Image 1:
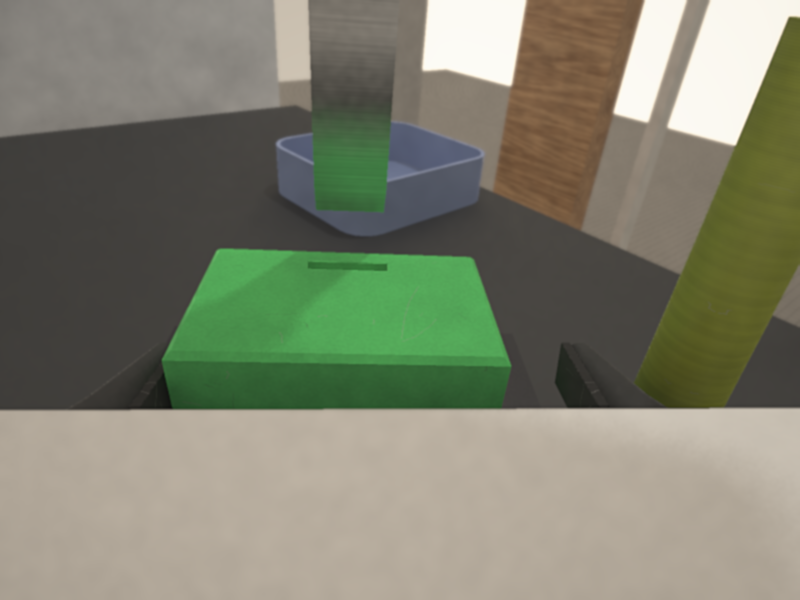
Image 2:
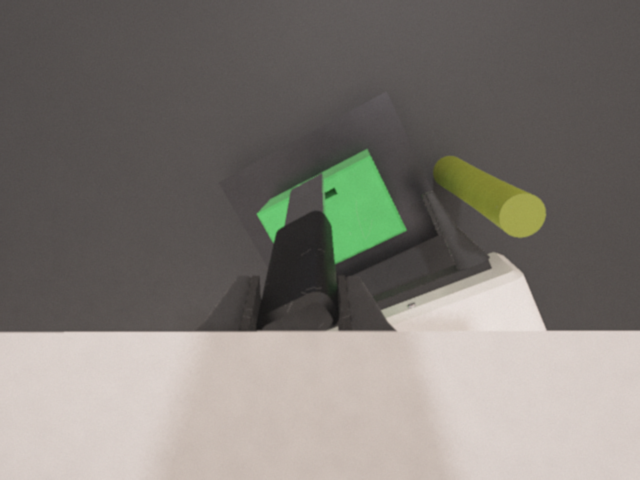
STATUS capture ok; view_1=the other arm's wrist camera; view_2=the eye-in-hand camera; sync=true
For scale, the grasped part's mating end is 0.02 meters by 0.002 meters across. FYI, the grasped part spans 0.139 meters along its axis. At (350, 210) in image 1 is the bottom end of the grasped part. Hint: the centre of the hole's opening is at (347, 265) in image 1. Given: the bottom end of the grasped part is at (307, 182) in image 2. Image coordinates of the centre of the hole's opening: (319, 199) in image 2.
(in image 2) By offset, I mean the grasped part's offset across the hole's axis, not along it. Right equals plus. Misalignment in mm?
-6.0 mm

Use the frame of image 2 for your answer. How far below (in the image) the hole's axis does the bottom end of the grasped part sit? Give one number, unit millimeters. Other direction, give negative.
-11.7

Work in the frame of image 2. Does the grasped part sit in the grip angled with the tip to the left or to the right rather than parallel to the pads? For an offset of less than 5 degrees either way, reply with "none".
none

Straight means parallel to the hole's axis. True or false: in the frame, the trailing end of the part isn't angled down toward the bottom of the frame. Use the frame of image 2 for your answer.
False

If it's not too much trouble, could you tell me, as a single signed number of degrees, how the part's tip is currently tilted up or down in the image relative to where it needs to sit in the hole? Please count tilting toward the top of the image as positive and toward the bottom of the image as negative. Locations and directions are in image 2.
+7.7°

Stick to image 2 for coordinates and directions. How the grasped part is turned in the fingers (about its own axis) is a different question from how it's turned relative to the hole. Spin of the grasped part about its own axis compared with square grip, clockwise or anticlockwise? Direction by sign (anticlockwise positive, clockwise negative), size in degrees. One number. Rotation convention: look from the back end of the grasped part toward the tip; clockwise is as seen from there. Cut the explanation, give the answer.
29.9

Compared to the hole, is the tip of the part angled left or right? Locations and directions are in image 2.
Left.

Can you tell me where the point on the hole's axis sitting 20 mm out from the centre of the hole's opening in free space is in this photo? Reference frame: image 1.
(348, 198)

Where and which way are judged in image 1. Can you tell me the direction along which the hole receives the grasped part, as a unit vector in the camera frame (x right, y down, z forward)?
[-0.07, 0.84, 0.54]

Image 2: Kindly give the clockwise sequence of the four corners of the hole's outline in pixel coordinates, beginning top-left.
(301, 204), (334, 187), (337, 193), (304, 210)

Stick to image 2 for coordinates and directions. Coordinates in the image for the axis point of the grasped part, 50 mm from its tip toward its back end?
(304, 213)

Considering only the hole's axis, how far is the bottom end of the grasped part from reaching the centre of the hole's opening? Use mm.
11.0 mm

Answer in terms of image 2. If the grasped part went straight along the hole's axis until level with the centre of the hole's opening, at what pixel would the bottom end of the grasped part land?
(308, 179)

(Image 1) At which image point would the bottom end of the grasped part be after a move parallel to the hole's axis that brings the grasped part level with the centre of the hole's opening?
(349, 244)

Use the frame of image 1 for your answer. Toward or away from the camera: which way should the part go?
Toward the camera

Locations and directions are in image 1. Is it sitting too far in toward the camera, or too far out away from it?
Too far out away from it
